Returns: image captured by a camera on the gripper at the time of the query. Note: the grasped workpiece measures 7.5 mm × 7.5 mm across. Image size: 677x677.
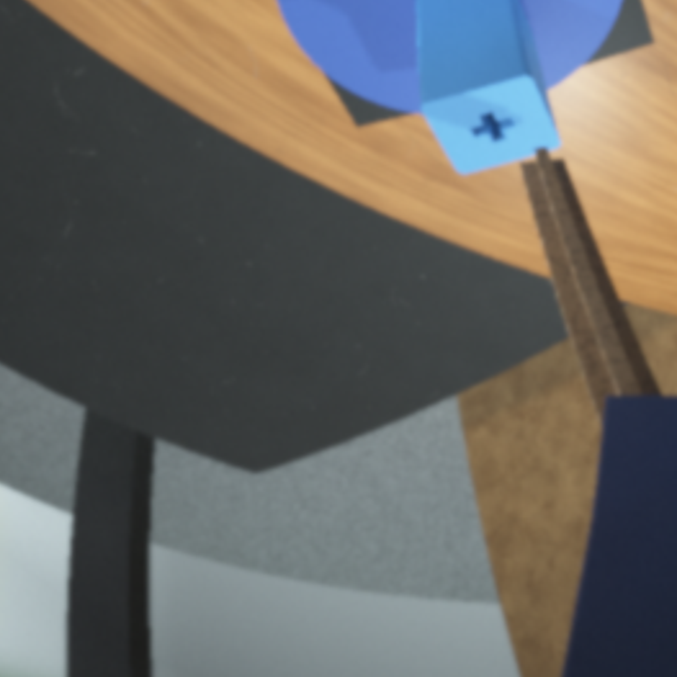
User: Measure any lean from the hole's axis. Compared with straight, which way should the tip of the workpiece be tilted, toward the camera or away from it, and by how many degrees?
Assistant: Toward the camera, 16°

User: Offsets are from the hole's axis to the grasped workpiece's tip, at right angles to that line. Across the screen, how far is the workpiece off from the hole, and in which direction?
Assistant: 7.2 mm to the right

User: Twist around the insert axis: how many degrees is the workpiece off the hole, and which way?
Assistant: 15°, clockwise
